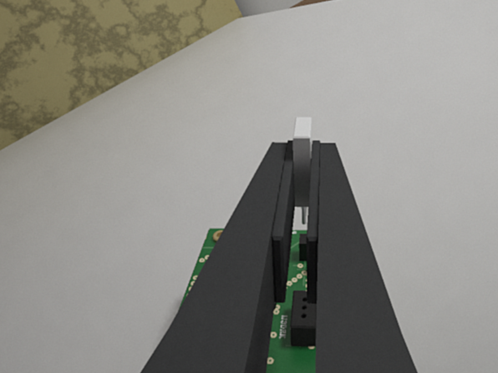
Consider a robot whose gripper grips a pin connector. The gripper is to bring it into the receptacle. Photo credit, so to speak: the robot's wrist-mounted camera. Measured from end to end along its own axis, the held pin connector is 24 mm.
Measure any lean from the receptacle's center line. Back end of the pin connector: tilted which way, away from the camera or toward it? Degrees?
Toward the camera, 3°
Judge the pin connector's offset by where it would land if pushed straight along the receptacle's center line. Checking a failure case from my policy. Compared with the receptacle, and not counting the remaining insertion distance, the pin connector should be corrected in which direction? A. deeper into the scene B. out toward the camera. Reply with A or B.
A
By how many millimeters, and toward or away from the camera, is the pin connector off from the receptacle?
1.3 mm toward the camera.
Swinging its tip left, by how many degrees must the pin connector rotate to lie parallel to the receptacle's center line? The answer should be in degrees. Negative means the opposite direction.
1
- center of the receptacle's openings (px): [304, 307]
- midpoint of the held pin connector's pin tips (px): [304, 215]
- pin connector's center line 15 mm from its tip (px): [303, 161]
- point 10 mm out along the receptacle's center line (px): [303, 277]
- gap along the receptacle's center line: 30.0 mm
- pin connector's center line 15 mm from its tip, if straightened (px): [303, 159]
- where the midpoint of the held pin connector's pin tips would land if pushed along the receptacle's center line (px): [305, 311]
